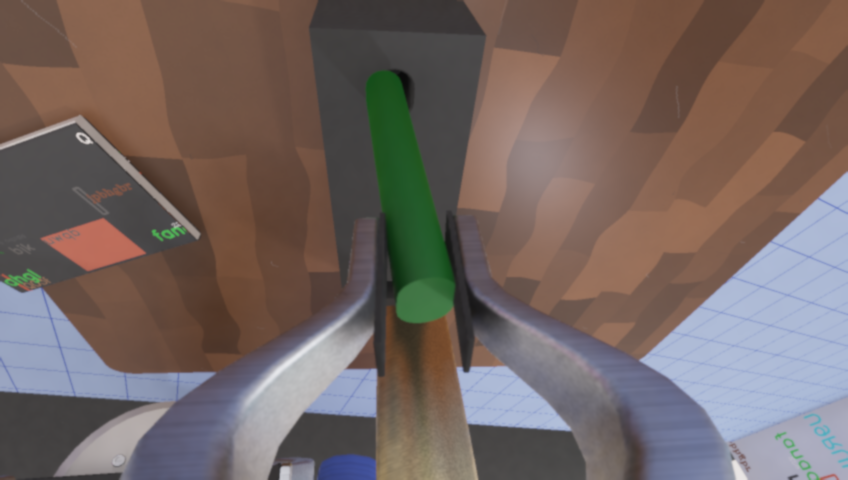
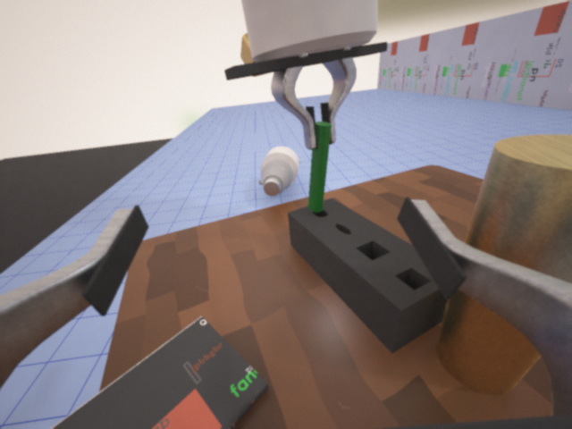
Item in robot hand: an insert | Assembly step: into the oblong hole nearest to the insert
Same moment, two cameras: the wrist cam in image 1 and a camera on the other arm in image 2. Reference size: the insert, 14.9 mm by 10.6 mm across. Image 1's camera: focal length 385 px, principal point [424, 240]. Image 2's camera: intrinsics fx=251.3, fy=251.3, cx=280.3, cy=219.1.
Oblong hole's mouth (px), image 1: [395, 95]
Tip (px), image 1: [383, 94]
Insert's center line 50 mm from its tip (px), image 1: [408, 213]
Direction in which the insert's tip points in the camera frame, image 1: [-0.17, -0.75, 0.64]
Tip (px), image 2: [315, 208]
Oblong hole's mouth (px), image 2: [320, 212]
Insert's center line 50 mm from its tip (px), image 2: [320, 153]
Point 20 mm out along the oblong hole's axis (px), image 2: [319, 192]
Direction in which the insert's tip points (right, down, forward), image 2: [0.00, 0.84, 0.54]
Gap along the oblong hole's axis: 5.1 mm
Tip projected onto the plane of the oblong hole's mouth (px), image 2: [315, 213]
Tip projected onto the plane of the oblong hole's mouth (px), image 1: [383, 87]
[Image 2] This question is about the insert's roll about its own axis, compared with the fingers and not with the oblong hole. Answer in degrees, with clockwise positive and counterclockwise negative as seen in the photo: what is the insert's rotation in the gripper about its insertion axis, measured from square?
+3.3°
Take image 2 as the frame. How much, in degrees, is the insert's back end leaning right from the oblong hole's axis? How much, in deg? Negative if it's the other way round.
+6.1
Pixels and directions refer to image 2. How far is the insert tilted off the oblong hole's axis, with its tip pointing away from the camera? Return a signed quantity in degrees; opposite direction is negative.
+1.5
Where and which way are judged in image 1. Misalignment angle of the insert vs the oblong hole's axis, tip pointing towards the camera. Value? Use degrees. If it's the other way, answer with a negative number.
+4.9
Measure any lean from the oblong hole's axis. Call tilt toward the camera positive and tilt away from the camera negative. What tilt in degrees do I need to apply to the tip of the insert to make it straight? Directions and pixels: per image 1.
-4.9°
